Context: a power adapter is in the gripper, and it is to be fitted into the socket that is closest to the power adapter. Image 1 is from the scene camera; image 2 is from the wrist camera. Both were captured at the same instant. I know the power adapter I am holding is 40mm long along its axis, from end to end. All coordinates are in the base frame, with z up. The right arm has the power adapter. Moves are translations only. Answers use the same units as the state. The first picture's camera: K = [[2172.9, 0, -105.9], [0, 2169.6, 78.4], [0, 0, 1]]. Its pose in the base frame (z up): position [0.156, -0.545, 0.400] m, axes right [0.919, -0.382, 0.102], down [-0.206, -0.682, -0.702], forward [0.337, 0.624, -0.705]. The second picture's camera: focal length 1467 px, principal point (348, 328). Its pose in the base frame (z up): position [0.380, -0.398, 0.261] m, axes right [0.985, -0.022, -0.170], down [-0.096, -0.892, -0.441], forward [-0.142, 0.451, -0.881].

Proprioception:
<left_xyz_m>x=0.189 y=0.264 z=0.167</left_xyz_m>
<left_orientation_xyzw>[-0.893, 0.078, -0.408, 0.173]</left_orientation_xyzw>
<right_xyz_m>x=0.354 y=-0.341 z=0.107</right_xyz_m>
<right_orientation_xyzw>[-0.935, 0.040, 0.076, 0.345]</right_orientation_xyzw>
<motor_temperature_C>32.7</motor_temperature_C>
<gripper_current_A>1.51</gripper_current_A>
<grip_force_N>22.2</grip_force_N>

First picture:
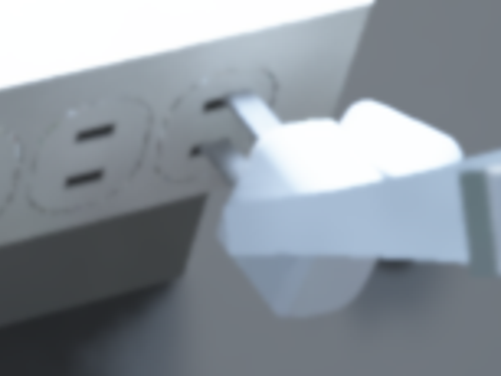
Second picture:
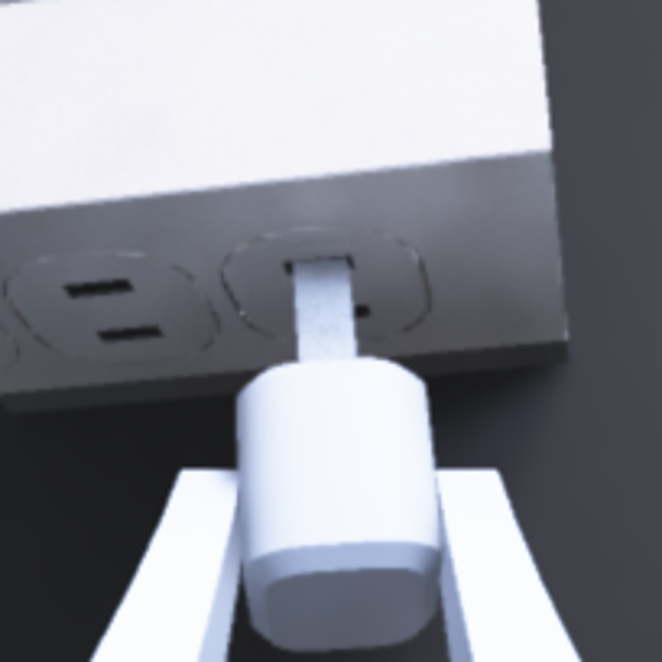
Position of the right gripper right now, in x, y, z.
x=0.354 y=-0.341 z=0.107

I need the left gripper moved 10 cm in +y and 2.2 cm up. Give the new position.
x=0.189 y=0.364 z=0.189
